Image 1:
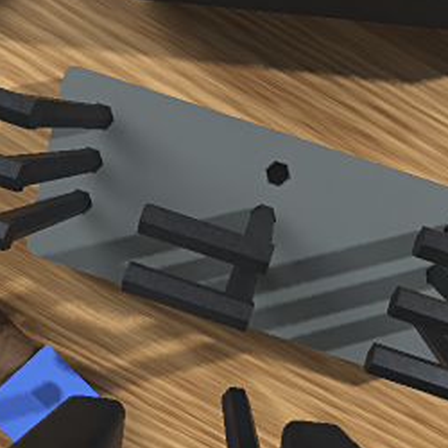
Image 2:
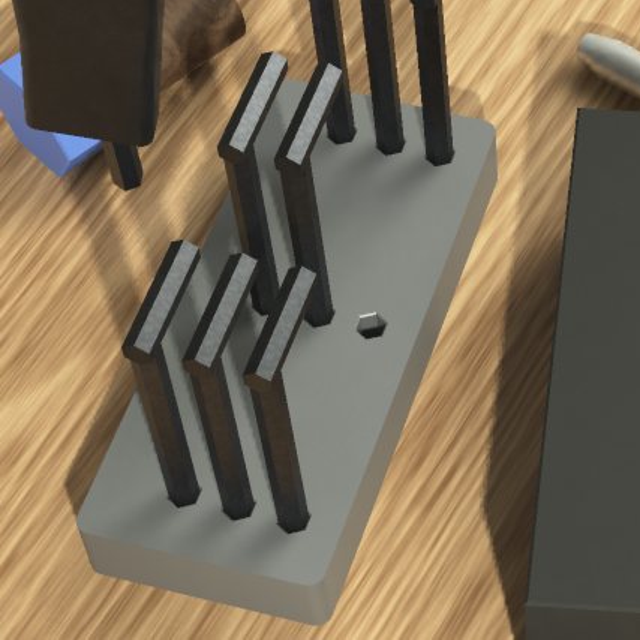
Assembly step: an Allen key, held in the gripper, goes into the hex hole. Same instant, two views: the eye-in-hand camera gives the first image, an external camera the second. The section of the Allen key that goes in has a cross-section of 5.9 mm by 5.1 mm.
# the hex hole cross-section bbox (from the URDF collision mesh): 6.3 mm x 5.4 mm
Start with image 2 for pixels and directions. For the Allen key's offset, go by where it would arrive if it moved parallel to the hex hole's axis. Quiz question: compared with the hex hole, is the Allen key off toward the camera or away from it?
Away from it

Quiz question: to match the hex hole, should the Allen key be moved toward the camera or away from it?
Toward it

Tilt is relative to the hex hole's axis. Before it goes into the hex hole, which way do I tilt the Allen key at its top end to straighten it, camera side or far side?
Far side

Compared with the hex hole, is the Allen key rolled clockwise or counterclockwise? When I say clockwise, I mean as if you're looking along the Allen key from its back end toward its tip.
Counterclockwise

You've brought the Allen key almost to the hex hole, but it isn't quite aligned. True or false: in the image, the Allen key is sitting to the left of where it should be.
True

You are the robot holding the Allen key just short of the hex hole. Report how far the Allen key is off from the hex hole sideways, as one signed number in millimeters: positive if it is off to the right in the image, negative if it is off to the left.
-39.9 mm

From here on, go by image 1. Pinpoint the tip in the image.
[235, 398]

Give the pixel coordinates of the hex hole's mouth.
[277, 174]

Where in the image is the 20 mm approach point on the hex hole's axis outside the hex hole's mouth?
[276, 180]

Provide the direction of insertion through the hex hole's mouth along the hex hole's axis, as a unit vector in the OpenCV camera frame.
[0.13, -0.28, 0.95]

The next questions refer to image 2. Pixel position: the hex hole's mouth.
[370, 326]

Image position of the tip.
[128, 179]

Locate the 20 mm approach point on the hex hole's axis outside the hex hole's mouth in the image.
[363, 267]

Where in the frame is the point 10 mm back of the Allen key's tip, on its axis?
[121, 151]

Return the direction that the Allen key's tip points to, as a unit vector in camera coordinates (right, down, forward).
[-0.08, 0.48, 0.87]

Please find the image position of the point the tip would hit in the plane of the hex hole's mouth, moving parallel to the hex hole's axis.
[160, 304]

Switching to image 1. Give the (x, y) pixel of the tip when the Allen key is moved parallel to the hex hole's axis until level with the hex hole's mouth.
[246, 337]

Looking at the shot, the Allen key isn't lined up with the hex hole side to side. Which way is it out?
Left

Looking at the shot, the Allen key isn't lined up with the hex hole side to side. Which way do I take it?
Right

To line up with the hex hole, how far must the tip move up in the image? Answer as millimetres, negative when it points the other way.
+42.1

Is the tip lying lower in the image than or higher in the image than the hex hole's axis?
Lower
